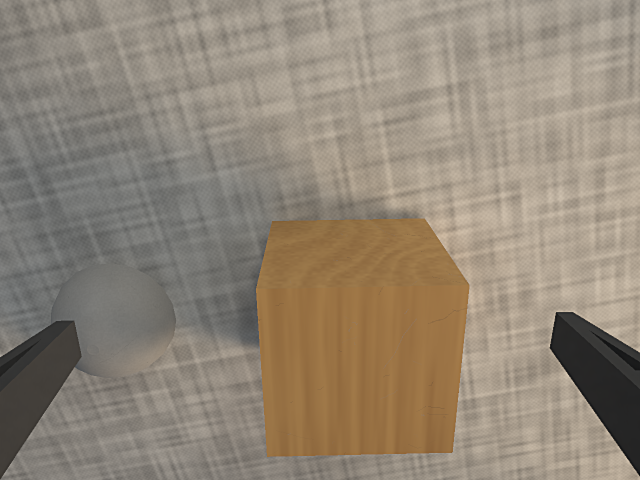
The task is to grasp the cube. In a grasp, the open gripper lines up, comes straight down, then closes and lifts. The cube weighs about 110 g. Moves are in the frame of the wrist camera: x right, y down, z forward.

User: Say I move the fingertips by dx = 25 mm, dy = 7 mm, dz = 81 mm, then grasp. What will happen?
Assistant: It's held firmly, and lifts cleanly.

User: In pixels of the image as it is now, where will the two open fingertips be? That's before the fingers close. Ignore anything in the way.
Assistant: [252, 314] and [518, 310]

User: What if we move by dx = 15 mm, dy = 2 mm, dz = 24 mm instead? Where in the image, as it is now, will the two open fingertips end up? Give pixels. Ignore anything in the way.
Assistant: [182, 327] and [566, 321]

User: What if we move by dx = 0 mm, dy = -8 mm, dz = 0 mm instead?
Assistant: [78, 297] and [552, 289]

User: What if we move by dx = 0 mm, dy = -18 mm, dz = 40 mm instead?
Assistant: [146, 247] and [487, 242]

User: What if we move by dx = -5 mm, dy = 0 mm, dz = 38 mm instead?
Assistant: [124, 312] and [472, 306]
